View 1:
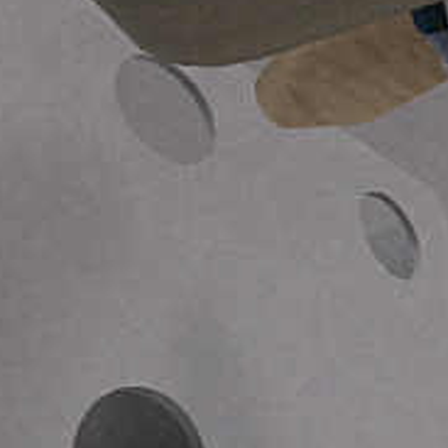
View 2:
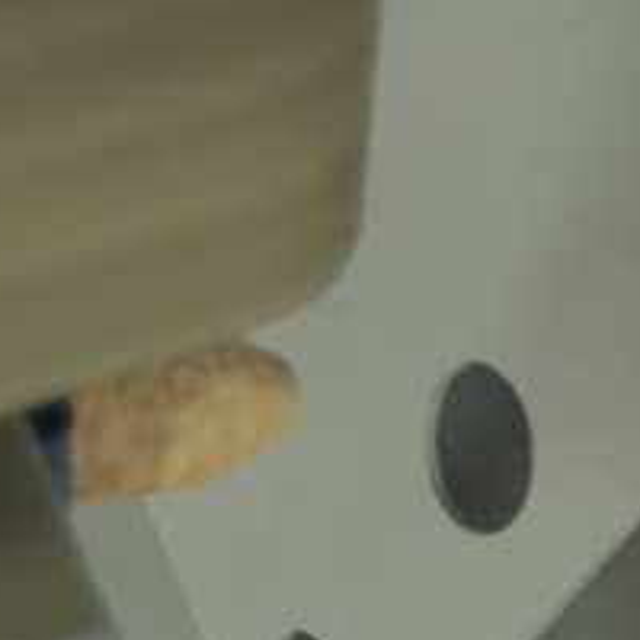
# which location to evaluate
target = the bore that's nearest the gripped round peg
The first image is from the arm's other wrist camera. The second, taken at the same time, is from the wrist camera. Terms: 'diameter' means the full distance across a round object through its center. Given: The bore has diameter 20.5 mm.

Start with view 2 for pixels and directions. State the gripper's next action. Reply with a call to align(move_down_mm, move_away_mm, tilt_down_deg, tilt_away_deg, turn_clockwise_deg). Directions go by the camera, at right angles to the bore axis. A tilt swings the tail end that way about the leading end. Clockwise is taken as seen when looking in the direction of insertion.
align(8.9, -7.1, 0, 0, 0)
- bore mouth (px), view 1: (168, 108)
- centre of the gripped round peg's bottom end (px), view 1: (276, 101)
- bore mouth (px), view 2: (475, 449)
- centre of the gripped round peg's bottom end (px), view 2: (278, 395)
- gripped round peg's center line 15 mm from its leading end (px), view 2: (161, 407)
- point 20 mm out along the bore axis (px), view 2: (327, 468)
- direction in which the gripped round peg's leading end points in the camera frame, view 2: [0.93, -0.13, 0.35]
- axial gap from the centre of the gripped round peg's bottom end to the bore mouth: 21.3 mm
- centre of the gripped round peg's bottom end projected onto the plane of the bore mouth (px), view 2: (432, 378)
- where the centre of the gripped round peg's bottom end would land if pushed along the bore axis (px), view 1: (165, 164)

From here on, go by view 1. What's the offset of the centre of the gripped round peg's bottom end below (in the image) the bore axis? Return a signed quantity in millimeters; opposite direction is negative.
7.4

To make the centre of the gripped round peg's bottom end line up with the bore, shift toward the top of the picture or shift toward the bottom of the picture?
up
